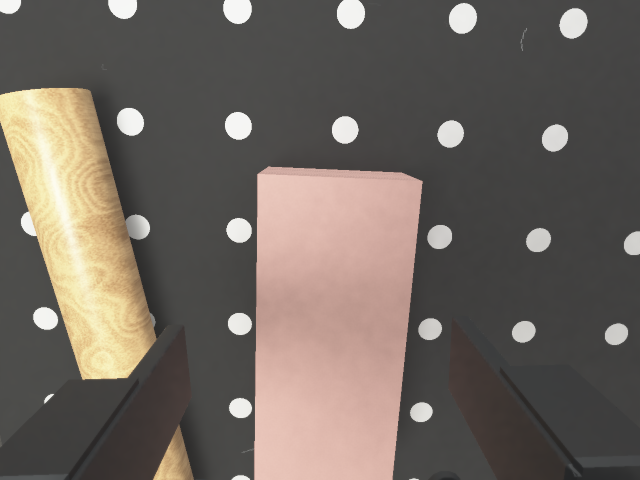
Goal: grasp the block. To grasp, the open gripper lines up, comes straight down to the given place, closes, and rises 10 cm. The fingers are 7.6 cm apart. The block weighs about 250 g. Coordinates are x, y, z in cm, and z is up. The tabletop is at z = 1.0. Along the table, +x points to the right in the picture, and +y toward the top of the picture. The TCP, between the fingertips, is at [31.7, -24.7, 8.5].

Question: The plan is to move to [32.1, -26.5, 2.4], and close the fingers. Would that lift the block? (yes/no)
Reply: yes

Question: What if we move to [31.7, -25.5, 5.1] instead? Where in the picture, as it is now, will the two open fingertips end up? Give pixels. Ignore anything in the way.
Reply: [216, 331] and [418, 325]

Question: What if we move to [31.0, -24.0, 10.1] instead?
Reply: [140, 364] and [441, 355]
